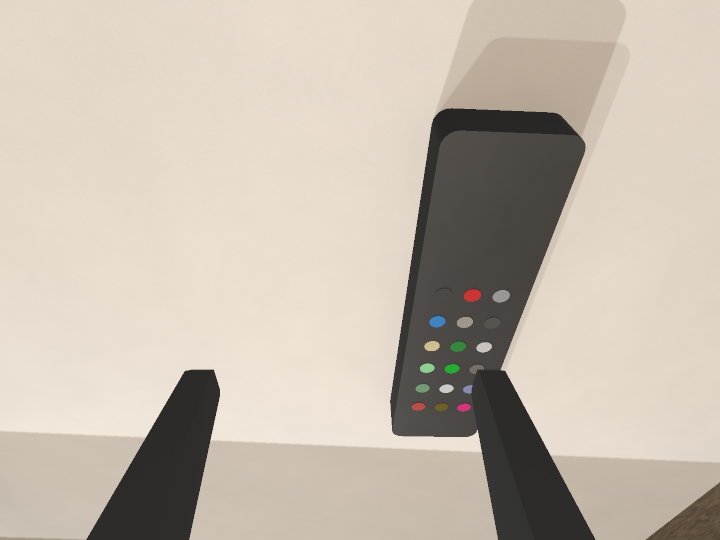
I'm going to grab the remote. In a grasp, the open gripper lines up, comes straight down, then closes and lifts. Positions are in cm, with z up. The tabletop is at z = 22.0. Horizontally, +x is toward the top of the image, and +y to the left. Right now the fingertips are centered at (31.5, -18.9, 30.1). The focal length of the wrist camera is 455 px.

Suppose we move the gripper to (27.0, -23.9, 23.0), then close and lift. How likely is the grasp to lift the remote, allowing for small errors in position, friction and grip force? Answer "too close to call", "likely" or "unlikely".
likely

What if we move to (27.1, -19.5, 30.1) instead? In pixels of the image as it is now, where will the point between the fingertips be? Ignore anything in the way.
(364, 461)

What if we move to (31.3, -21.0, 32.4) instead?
(435, 467)

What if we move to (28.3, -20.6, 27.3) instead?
(394, 371)

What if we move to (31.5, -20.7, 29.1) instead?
(408, 349)

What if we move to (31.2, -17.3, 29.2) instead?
(290, 361)

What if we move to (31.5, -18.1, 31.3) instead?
(311, 422)
